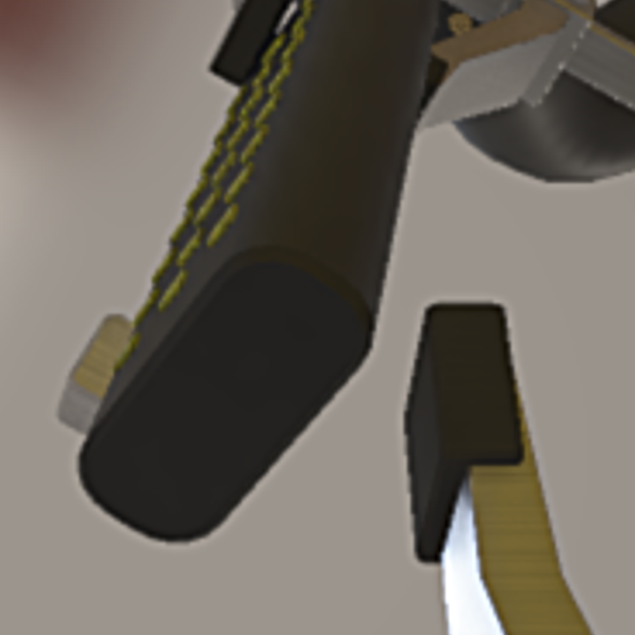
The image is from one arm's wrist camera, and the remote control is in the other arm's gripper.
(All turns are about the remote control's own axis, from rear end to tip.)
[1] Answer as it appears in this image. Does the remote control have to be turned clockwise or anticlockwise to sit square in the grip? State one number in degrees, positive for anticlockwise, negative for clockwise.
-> 8.3

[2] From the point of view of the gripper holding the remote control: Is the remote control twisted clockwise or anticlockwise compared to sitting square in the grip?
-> Anticlockwise

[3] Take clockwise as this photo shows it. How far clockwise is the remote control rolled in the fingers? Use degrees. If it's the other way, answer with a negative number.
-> 8.3

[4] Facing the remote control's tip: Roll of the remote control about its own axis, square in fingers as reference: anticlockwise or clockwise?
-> Clockwise
